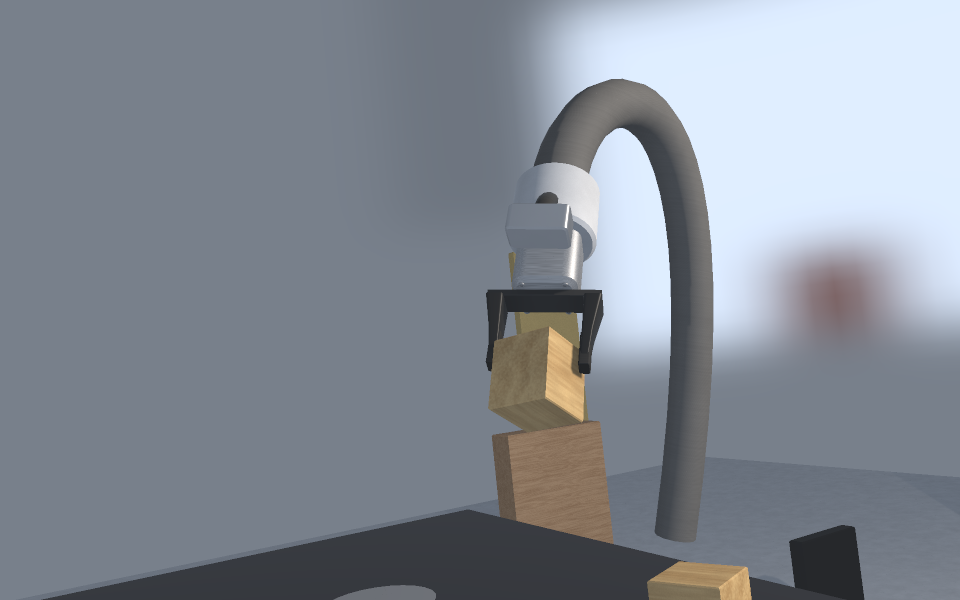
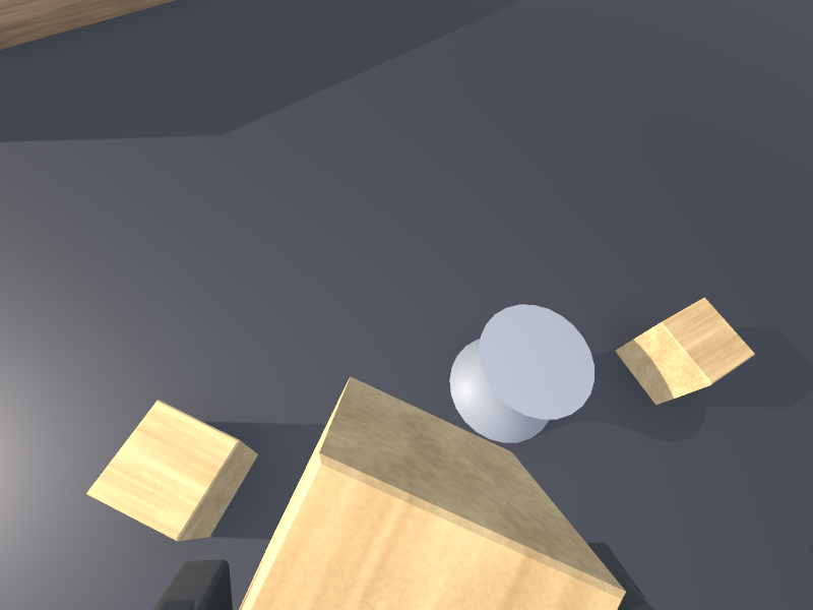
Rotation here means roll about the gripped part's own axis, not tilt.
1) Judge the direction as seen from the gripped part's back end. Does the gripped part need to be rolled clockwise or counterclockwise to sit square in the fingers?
Counterclockwise

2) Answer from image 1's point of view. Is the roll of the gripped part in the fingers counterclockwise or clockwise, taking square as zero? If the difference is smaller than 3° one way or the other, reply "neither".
Counterclockwise

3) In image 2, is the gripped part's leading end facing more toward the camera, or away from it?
Away

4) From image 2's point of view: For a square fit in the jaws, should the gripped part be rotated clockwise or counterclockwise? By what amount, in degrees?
27° counterclockwise
